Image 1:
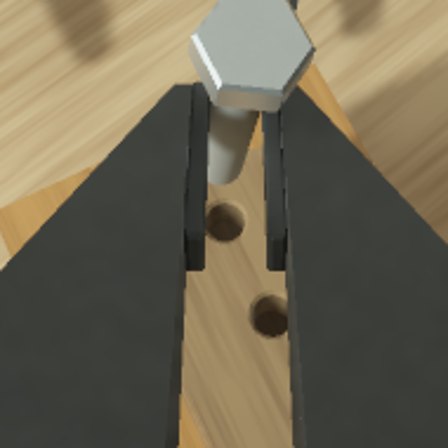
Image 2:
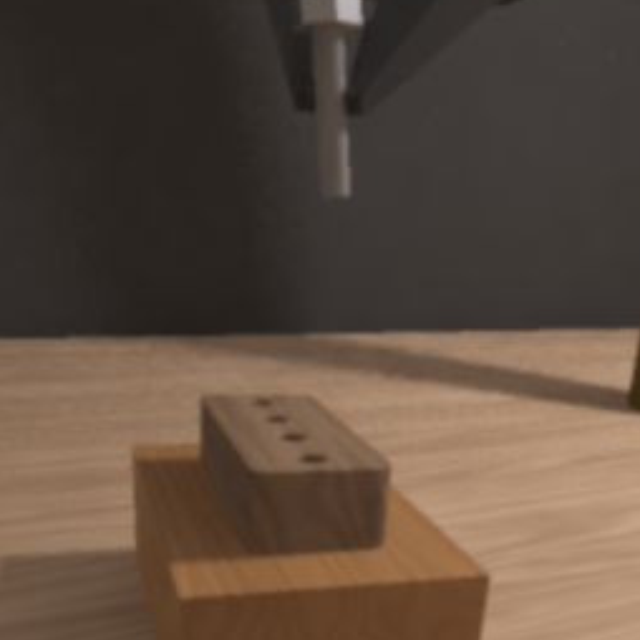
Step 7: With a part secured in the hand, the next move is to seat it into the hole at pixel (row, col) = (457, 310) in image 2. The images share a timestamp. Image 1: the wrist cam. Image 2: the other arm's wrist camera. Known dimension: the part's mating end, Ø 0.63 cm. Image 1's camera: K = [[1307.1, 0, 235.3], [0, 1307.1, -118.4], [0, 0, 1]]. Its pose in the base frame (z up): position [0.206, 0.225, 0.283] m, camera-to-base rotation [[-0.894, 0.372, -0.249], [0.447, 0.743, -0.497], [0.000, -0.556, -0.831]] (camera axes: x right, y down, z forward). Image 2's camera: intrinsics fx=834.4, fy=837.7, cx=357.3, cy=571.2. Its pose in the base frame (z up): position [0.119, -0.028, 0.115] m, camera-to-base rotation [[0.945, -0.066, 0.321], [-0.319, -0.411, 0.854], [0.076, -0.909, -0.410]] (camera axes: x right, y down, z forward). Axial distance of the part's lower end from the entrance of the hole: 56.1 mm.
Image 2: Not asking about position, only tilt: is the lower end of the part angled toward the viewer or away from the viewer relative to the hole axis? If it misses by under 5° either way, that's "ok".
ok
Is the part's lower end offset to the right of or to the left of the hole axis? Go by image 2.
right
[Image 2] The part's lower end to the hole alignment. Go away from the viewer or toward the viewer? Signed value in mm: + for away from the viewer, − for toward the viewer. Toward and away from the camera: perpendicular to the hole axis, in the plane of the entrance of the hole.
-11.3
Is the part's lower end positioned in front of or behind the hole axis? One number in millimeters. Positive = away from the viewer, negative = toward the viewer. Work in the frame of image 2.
11.3
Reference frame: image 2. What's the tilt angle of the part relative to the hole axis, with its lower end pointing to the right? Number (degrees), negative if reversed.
7
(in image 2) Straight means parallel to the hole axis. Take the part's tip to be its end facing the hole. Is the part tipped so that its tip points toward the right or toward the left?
Its tip points toward the right.
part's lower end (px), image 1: (219, 162)
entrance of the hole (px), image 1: (225, 221)
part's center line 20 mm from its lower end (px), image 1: (236, 101)
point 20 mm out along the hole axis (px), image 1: (224, 179)
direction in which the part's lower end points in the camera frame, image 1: [-0.12, 0.55, 0.82]
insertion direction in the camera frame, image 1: [0.00, 0.56, 0.83]
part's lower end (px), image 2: (335, 196)
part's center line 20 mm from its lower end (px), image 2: (330, 91)
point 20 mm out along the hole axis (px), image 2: (314, 371)
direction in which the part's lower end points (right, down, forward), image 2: [0.04, 0.92, 0.40]
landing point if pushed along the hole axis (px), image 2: (320, 445)
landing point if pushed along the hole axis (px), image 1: (222, 286)
